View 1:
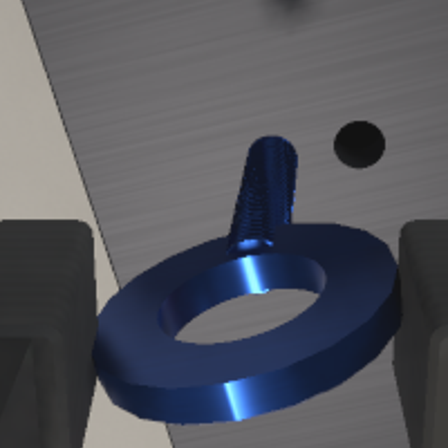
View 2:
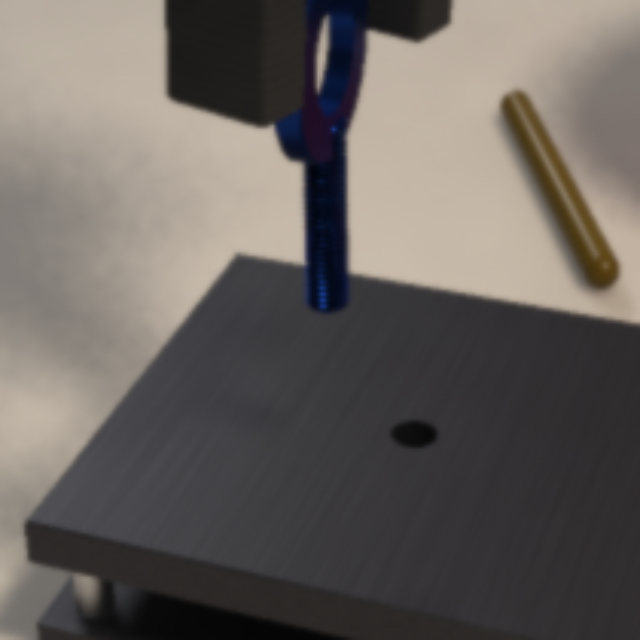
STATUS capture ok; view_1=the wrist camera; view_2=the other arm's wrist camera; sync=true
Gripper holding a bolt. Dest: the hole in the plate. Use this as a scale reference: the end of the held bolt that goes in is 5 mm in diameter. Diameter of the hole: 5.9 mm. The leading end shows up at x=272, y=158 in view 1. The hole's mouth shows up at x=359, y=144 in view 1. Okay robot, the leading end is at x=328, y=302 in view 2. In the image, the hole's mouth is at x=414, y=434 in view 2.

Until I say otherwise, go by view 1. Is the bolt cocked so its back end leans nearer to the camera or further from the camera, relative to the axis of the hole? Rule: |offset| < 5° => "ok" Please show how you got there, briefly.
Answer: If it were straight, the bolt would be seen about 22° from end-on
It's seen about 22° from end-on
Its back end leans 22 - 22 = 0°
Answer: ok
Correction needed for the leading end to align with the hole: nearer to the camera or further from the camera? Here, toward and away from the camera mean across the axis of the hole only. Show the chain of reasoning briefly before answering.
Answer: View 1: leading end at x=272, y=158, hole at x=359, y=144
View 2: leading end at x=328, y=302, hole at x=414, y=434
Let g be the gap along the axis, d the offset away from view 1's camera, and s the offset to the right in view 1
s ≈ -9.0 mm
In view 1 it looks 0.1 mm out along the axis: 0.37 g + 0.93 d + 0.09 s = 0.1
In view 2 it looks 14.5 mm out along the axis: 0.82 g - 0.25 d + 0.51 s = 14.5
Solving: g = 21.0 mm, d = -7.4 mm
Answer: further
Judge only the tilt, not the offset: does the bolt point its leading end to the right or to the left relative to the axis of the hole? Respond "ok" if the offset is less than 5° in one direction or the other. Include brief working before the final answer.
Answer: Leading end at x=272, y=158
30 mm back along its center line: x=246, y=315
If it were straight, that would be at x=264, y=319
The difference has a component of 18.1 px to the left
At about 14.25 px/mm, that's 18.1 / 14.25 = 1.3 mm
Its back end leans asin(1.3 / 30) = 2° that way, so its leading end points to the right
Answer: ok
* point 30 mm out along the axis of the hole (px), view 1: x=377, y=267
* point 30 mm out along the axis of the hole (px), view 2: x=426, y=215
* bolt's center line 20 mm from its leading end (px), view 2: x=324, y=142
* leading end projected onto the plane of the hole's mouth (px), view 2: x=326, y=453
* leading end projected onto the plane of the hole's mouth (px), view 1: x=276, y=87
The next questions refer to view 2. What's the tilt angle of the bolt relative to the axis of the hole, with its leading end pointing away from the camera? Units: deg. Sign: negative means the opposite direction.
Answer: +2
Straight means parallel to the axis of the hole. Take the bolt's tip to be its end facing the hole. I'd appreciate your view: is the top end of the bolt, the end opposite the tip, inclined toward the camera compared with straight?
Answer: Yes
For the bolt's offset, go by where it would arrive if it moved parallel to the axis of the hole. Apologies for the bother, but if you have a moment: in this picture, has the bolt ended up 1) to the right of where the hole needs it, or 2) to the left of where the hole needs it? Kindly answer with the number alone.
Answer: 2
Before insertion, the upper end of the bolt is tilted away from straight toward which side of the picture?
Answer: Left
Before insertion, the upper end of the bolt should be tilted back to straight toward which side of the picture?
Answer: Right
